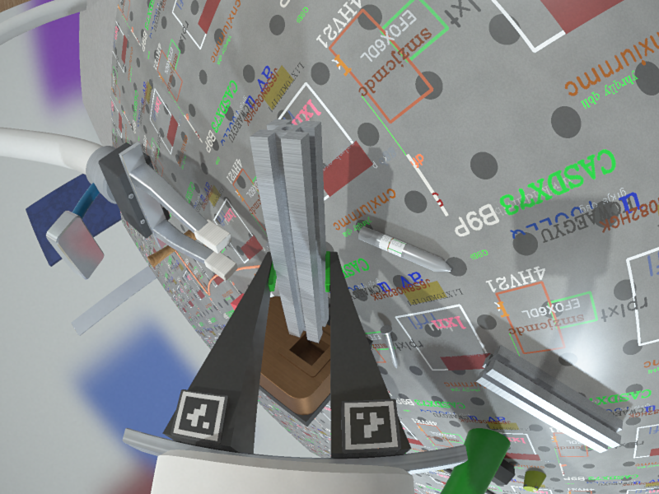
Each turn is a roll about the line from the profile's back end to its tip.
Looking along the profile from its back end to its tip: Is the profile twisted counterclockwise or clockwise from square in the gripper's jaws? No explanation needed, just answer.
Clockwise
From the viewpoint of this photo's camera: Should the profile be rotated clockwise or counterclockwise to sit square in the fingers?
Counterclockwise
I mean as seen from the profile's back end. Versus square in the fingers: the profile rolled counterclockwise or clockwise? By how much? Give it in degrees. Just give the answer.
Clockwise, 19°
